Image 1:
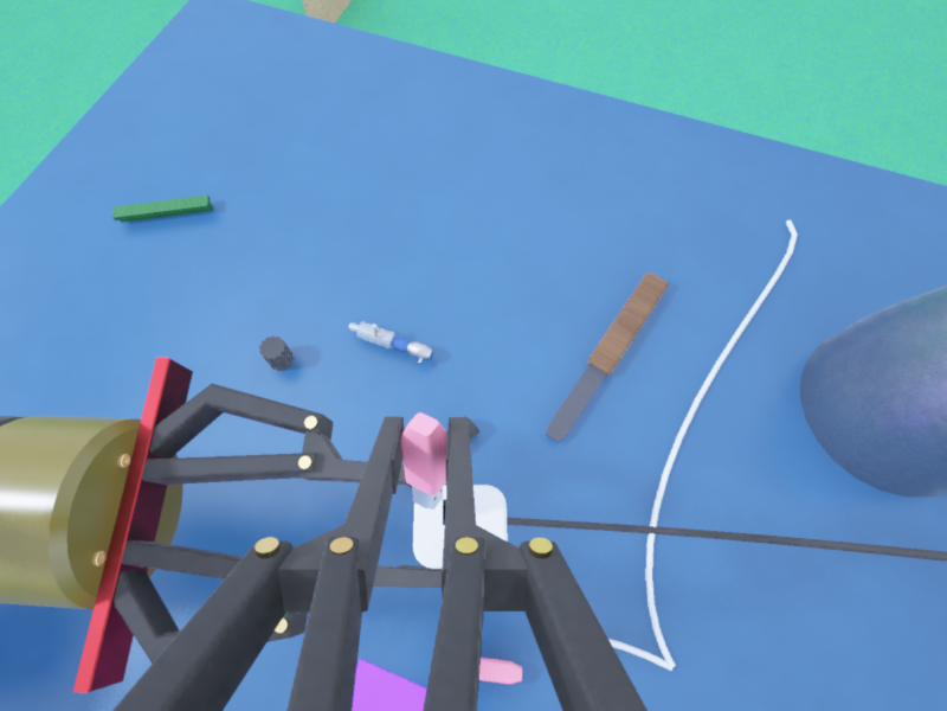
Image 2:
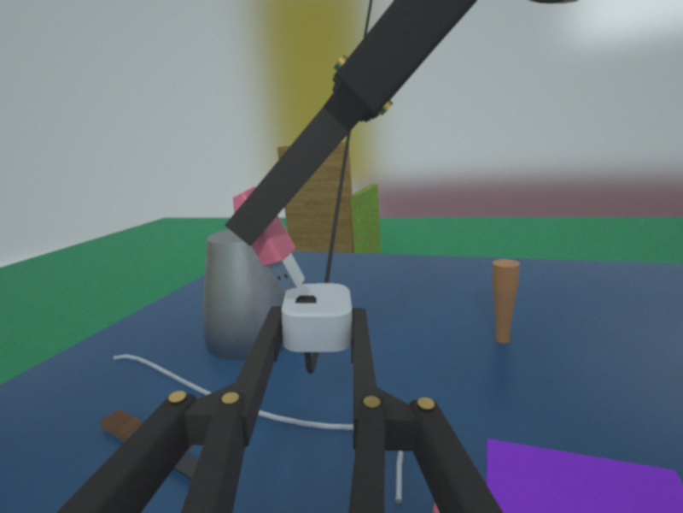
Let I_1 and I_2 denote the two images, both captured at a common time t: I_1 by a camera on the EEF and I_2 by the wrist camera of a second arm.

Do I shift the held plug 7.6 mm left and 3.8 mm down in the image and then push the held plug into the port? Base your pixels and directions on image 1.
No. That move goes the wrong way. Swing the held plug's back end 26° down in the image, pivoting on its tip. Turn it 31° counterclockwise, as seen from its back end. Shift the held plug 7.6 mm right and 3.8 mm down in the image. Then push it straight in.
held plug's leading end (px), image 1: [429, 498]
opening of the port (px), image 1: [453, 512]
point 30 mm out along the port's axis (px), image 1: [448, 505]
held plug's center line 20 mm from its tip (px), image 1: [426, 463]
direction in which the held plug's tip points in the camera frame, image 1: [-0.01, 0.72, 0.70]
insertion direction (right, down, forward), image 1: [0.02, 0.33, 0.94]
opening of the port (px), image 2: [306, 299]
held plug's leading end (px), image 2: [294, 284]
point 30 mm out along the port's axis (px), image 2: [304, 227]
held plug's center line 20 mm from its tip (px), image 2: [269, 239]
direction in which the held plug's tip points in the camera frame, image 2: [0.44, 0.86, 0.26]
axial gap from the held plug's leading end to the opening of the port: 9.3 mm
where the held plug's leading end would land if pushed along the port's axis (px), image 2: [295, 307]
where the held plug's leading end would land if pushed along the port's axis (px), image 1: [432, 501]
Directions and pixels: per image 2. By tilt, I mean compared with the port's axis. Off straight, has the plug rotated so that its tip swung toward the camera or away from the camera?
Toward the camera
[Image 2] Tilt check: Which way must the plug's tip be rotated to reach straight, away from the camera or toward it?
The tip must be rotated 4° away from the camera.
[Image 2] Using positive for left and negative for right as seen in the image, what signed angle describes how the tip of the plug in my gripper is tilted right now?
-26°
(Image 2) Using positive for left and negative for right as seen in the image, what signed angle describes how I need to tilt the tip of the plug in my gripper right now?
26°
